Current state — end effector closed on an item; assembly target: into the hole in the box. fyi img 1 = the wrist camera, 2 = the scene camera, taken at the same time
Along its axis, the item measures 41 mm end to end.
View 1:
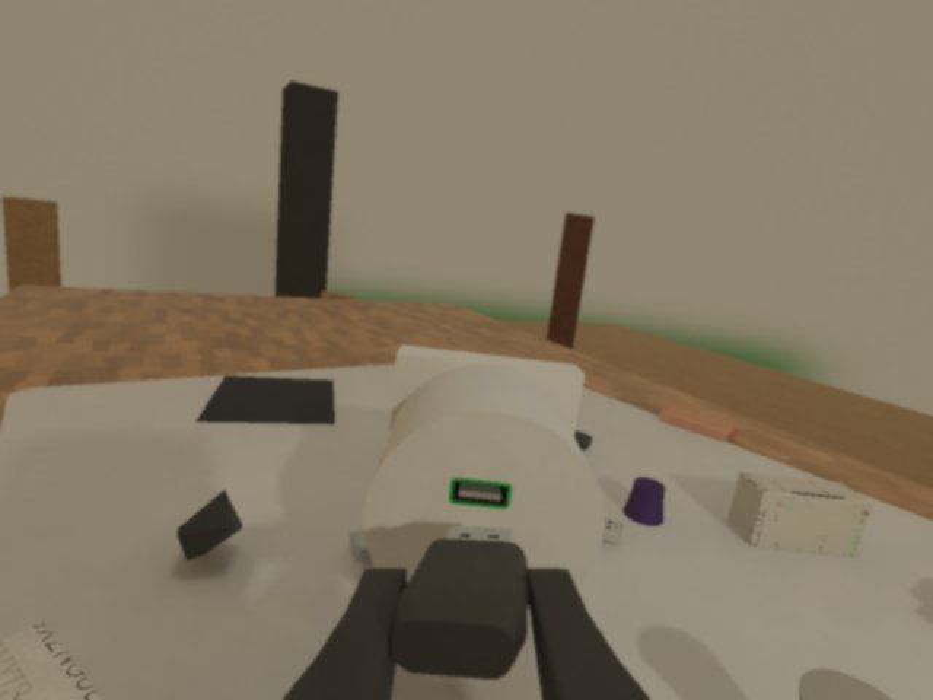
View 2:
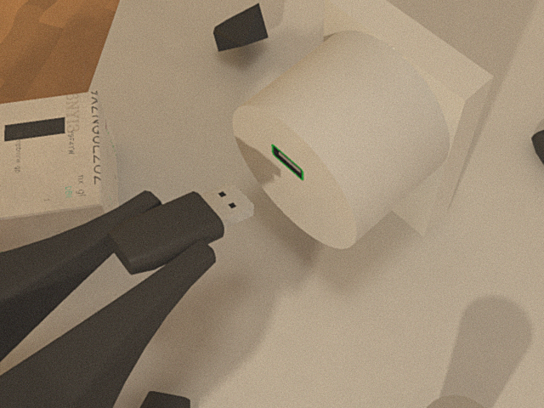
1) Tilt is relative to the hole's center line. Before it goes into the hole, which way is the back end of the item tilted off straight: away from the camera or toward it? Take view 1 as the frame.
The back end is tilted 15° toward the camera.
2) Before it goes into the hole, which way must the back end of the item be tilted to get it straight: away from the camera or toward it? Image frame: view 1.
The back end must be tilted 15° away from the camera.
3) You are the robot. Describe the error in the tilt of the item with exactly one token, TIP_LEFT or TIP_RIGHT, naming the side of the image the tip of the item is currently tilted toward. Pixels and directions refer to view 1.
TIP_RIGHT
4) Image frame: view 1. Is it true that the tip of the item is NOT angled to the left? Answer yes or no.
yes
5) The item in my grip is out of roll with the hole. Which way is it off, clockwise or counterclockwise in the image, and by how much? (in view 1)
Counterclockwise, by 7°.
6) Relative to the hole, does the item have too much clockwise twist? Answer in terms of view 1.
No.
